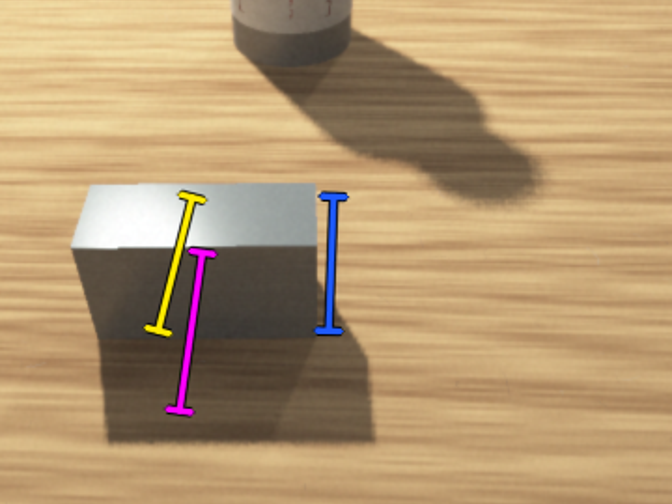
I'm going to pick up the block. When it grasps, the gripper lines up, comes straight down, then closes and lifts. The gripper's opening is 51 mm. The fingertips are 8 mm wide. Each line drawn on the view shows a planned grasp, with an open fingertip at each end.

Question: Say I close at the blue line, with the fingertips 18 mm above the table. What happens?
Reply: A finger catches its edge, and pushes it aside.
